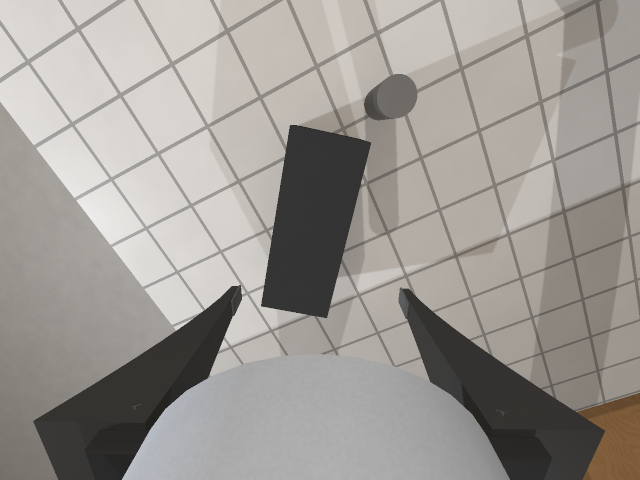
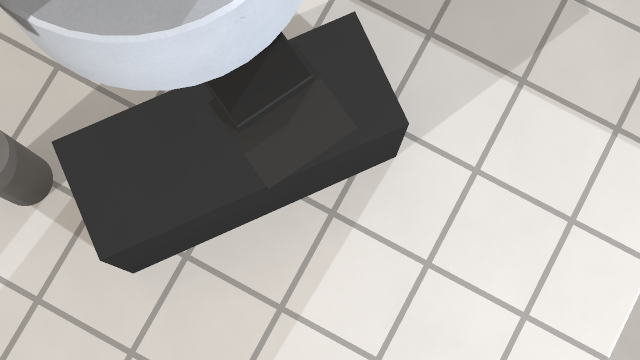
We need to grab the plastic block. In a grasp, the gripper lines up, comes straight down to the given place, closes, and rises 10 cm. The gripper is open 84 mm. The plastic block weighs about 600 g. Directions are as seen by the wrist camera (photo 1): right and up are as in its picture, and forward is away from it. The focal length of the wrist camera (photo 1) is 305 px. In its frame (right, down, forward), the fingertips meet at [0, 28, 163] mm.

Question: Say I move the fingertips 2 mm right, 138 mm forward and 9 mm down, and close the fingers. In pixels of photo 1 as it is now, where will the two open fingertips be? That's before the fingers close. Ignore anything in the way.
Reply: [279, 276] and [364, 278]

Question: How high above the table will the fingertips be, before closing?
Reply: 35 mm

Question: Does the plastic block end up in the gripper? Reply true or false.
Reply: false

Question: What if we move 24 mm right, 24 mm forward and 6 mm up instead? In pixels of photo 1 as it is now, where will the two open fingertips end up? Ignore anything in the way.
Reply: [290, 275] and [427, 277]

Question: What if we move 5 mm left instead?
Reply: [231, 292] and [388, 294]

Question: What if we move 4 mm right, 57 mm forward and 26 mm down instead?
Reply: [267, 314] and [383, 316]

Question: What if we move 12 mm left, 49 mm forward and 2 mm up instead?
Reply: [242, 277] and [363, 279]

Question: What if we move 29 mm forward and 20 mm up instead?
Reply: [253, 253] and [386, 255]

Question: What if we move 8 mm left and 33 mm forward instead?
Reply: [243, 283] and [373, 285]

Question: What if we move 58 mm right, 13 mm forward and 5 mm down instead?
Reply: [347, 296] and [493, 298]
